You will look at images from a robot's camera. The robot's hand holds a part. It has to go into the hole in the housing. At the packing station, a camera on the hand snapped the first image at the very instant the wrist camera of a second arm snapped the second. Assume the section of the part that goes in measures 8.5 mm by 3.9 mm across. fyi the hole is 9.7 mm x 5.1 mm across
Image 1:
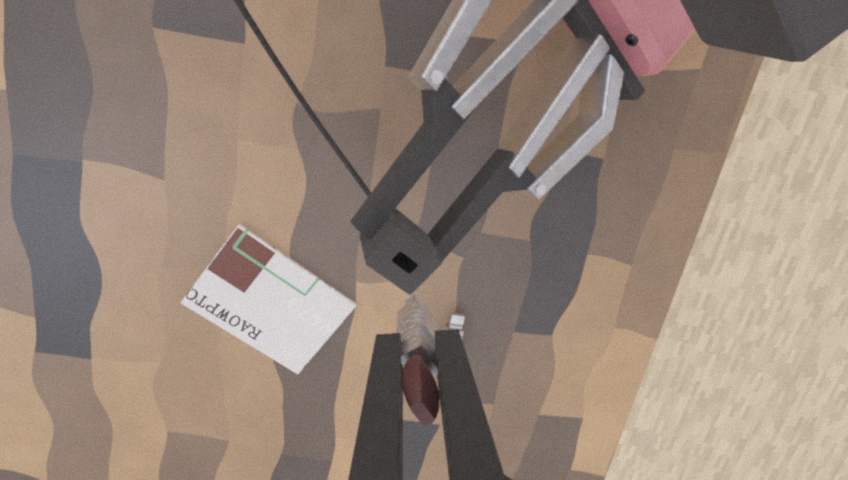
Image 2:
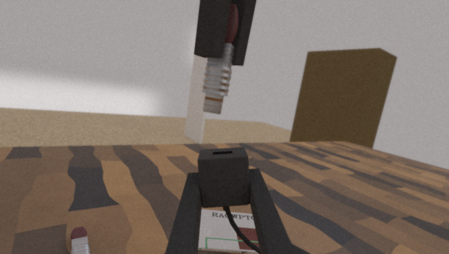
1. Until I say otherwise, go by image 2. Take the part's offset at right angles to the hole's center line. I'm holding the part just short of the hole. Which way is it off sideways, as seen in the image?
Left.

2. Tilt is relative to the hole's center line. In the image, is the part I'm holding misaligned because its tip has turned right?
No

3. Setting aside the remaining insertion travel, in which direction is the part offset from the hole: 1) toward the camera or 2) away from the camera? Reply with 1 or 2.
2

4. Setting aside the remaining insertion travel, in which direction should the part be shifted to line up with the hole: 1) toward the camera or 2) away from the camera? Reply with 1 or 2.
1

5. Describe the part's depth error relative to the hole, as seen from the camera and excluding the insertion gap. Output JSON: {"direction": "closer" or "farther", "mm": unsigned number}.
{"direction": "farther", "mm": 4.4}
